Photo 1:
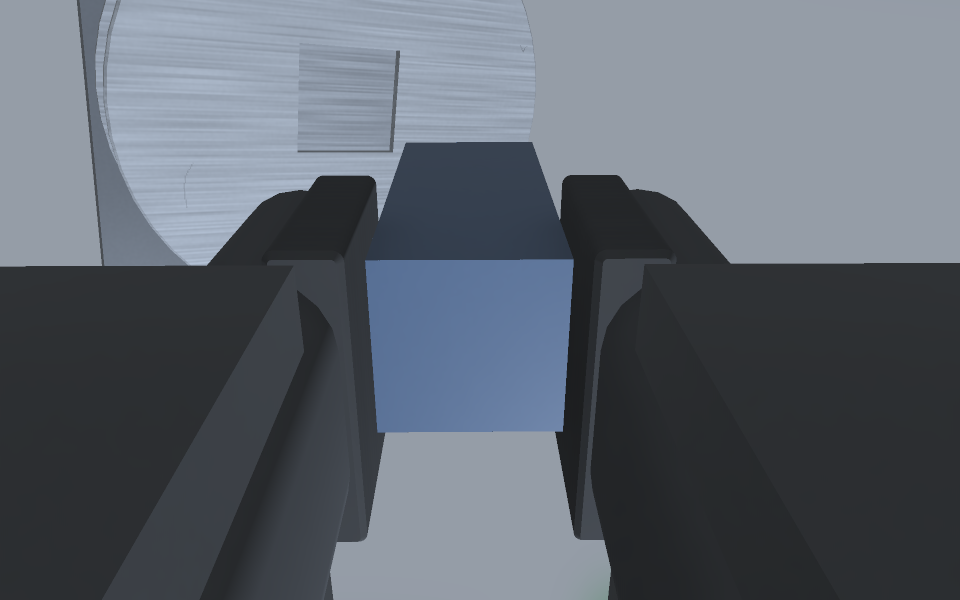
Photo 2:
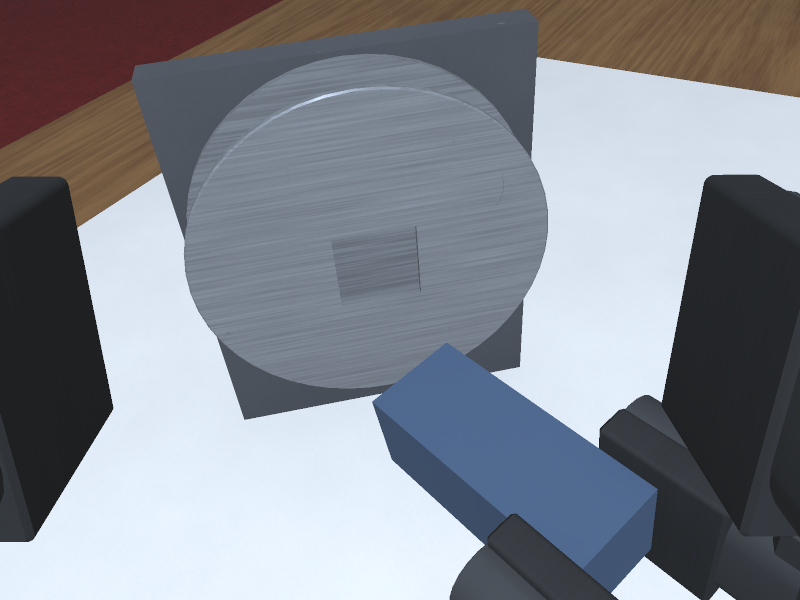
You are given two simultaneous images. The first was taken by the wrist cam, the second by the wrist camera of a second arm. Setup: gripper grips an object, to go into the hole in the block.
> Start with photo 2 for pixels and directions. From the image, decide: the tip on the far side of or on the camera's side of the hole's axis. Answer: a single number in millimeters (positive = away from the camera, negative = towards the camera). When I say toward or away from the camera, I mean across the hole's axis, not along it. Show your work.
Photo 2: tip at [418, 402], hole at [378, 267]
Photo 1: tip at [469, 202], hole at [349, 101]
Let g be the gap along the axis, d the offset away from photo 2's camera, and s the offset to the right in photo 2
s ≈ 0.6 mm
In photo 2 it looks 25.5 mm out along the axis: 0.62 g + 0.79 d = 25.5
In photo 1 it looks 20.9 mm out along the axis: 0.39 g - 0.46 d - 0.8 s = 20.9
Solving: g = 48.2 mm, d = -5.6 mm
Answer: -5.6
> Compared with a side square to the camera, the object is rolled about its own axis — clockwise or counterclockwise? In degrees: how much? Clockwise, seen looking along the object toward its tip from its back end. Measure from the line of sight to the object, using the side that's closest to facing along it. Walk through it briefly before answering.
Across its tip, its midline runs from [382, 432] to [453, 373]
Square to the camera, that would run from [388, 440] to [448, 364]
So it's rolled about 22° clockwise
Answer: Clockwise, 22 degrees
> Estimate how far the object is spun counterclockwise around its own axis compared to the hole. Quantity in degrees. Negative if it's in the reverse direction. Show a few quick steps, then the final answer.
Across its tip, its midline runs from [382, 432] to [453, 373]
Matched to the hole, that would run from [381, 428] to [453, 377]
So it's rolled about 7° counterclockwise
Answer: 7
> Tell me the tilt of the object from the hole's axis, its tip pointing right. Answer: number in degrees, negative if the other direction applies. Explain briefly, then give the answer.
Tip at [418, 402]
30 mm back along its center line: [546, 504]
If it were straight, that would be at [460, 550]
The difference has a component of 96.4 px right
At about 6.56 px/mm, that's 96.4 / 6.56 = 14.7 mm
Its back end leans asin(14.7 / 30) = 29° that way, so its tip points left
Answer: -29
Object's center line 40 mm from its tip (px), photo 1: [469, 334]
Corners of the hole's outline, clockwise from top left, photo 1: [299, 43], [400, 50], [393, 152], [297, 152]
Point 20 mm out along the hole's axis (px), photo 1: [391, 122]
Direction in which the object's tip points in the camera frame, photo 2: [-0.64, -0.44, 0.64]
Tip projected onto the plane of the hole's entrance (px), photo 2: [375, 248]
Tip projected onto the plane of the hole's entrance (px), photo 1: [348, 131]
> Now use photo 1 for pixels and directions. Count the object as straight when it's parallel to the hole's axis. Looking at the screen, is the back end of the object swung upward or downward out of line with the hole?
downward
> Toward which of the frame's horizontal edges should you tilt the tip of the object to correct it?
Toward the bottom edge
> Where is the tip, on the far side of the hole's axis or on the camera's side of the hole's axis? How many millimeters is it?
Far side, 2.5 mm
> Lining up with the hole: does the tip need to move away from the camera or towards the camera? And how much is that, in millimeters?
Towards, 2.5 mm
